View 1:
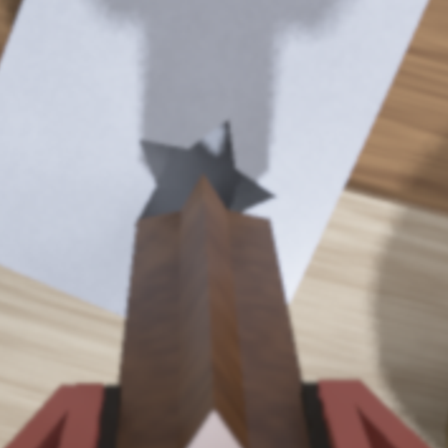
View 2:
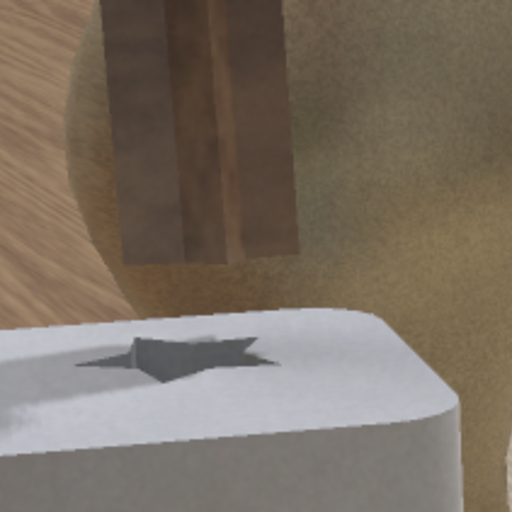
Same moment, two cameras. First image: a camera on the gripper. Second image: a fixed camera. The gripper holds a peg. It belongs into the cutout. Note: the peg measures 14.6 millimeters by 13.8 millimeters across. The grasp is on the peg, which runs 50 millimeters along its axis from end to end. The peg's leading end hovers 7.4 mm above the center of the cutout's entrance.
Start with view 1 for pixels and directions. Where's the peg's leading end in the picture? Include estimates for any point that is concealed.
[203, 239]
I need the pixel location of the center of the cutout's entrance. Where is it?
[198, 189]
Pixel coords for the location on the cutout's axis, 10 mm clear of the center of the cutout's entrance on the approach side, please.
[190, 215]
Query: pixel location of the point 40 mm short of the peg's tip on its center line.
[211, 428]
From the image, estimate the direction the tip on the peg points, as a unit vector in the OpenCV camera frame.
[0.00, -0.28, 0.96]
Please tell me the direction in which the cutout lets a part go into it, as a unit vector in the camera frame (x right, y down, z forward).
[0.10, -0.23, 0.97]
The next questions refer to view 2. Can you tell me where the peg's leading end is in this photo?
[205, 258]
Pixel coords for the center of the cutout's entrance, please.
[182, 357]
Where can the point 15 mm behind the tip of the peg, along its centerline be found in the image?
[190, 66]
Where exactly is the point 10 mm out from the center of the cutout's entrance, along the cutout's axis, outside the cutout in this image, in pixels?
[173, 233]
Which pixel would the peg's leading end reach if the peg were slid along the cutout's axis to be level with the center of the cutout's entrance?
[212, 347]
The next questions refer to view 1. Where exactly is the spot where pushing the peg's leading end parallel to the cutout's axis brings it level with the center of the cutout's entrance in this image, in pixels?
[209, 219]
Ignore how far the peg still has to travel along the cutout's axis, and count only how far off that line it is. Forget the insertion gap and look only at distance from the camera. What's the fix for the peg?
Move it toward the camera.
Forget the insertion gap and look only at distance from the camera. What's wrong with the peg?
Too far from the camera.
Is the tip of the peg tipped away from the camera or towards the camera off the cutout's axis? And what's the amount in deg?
towards, 1 degree
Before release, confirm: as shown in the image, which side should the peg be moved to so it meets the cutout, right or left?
Left
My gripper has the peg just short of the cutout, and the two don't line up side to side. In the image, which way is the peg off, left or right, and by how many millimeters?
Right, 2.1 mm
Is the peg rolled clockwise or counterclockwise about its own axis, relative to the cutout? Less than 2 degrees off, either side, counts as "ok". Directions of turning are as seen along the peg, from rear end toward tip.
counterclockwise
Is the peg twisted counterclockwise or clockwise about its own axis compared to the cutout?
counterclockwise
